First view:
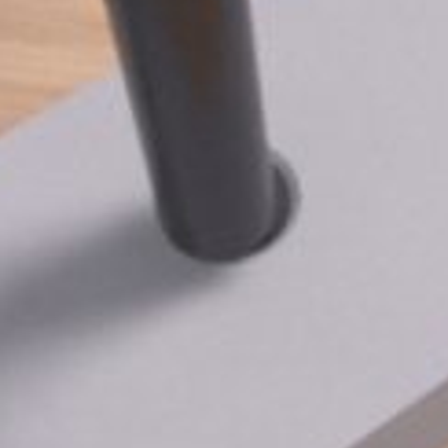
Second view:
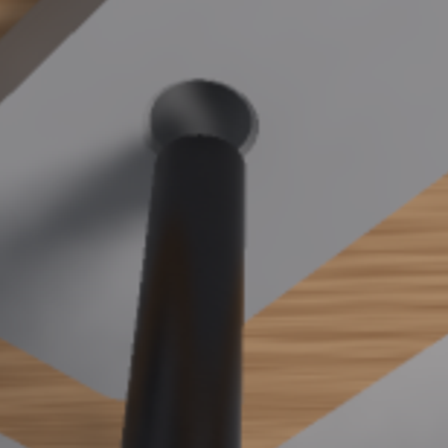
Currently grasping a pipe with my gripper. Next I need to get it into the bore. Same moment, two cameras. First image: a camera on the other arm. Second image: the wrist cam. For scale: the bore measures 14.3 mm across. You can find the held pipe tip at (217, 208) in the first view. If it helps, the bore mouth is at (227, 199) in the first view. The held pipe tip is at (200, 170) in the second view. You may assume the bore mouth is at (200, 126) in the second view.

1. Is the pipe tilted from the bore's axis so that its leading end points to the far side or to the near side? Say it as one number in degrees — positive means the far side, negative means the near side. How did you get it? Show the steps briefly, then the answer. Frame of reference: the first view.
If it were straight, the pipe would be seen about 28° from end-on
It's seen about 28° from end-on
Its tail end leans 28 - 28 = 0°
Final answer: 0
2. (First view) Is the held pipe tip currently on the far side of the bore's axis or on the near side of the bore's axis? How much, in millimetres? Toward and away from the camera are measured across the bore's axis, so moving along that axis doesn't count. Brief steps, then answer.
The first view: leading end at (217, 208), bore at (227, 199)
The second view: leading end at (200, 170), bore at (200, 126)
Let g be the gap along the axis, d the offset away from the first view's camera, and s the offset to the right in the first view
s ≈ -1.4 mm
In the first view it looks -0.8 mm out along the axis: 0.47 g + 0.88 d + 0.01 s = -0.8
In the second view it looks 6.1 mm out along the axis: 0.62 g - 0.7 d - 0.36 s = 6.1
Solving: g = 5.0 mm, d = -3.6 mm
Final answer: near side, 3.6 mm
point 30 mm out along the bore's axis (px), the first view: (202, 56)
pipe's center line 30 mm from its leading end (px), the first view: (189, 61)
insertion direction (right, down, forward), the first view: [-0.02, 0.53, 0.85]
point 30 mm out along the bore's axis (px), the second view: (189, 282)
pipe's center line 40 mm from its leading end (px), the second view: (184, 406)
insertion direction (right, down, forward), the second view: [-0.03, -0.59, 0.80]
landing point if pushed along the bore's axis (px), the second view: (202, 147)
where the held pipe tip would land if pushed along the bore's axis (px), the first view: (220, 229)
